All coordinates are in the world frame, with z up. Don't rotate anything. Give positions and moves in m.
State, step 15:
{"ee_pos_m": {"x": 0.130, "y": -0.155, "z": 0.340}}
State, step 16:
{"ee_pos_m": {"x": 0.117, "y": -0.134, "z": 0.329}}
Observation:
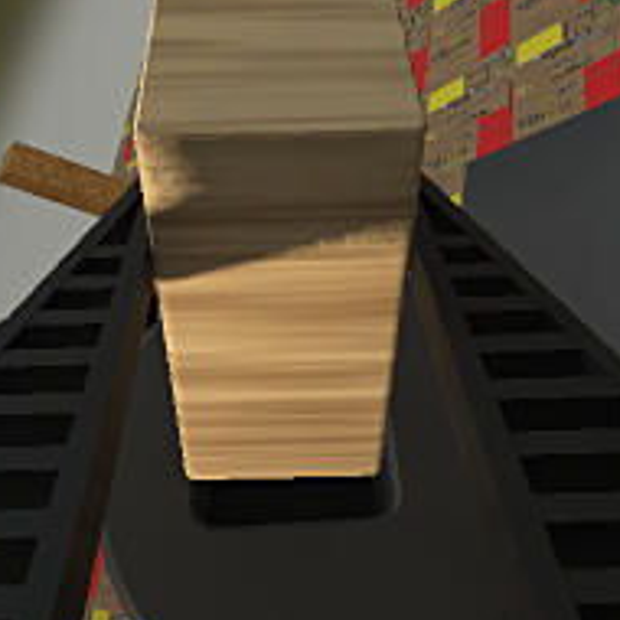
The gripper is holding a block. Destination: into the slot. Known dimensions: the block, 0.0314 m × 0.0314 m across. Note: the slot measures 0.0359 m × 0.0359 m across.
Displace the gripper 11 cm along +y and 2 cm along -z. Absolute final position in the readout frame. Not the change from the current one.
{"x": 0.117, "y": -0.024, "z": 0.309}
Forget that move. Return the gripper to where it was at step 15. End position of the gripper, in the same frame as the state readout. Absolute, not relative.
{"x": 0.130, "y": -0.155, "z": 0.340}
